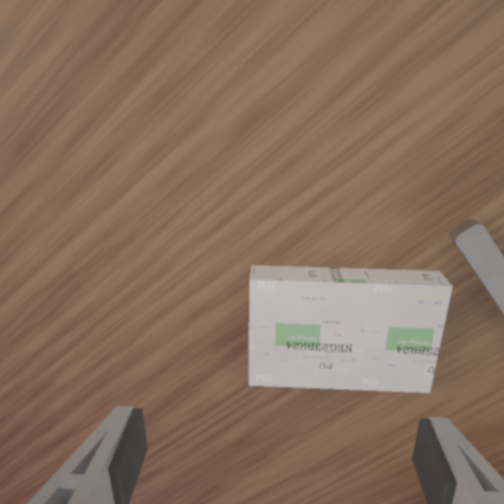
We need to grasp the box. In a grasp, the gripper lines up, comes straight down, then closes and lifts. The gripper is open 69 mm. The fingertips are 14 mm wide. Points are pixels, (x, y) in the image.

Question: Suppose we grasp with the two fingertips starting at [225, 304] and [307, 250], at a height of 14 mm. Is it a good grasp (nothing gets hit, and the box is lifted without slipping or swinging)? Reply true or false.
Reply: false
